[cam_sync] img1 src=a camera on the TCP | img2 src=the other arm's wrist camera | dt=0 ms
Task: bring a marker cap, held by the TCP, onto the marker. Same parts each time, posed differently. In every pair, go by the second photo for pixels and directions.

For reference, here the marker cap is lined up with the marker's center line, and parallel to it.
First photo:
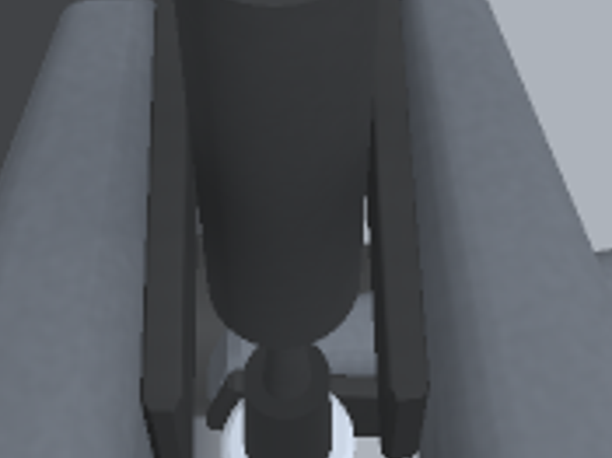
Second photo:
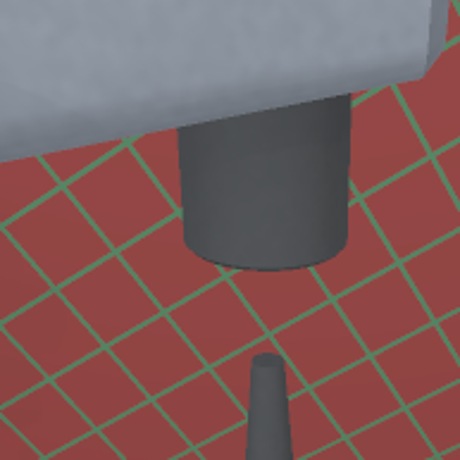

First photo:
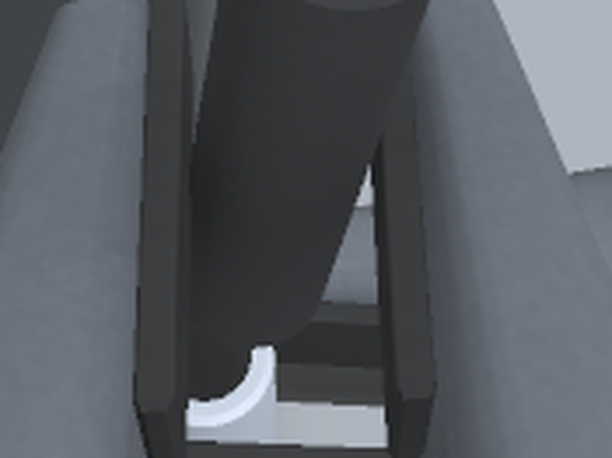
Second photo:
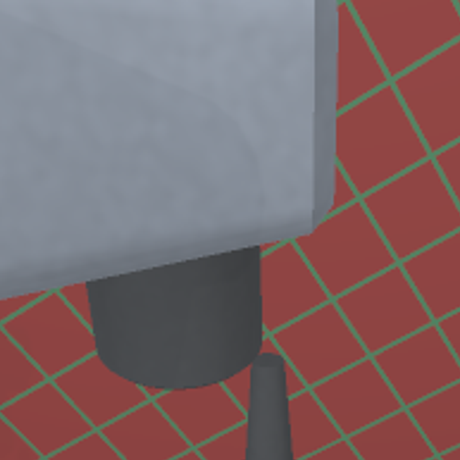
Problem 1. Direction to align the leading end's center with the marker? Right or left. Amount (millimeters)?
right, 5.2 mm
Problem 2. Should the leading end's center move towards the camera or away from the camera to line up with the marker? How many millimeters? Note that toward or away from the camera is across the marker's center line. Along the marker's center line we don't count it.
away, 3.6 mm
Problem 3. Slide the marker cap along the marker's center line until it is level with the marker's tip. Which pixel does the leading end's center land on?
[183, 389]
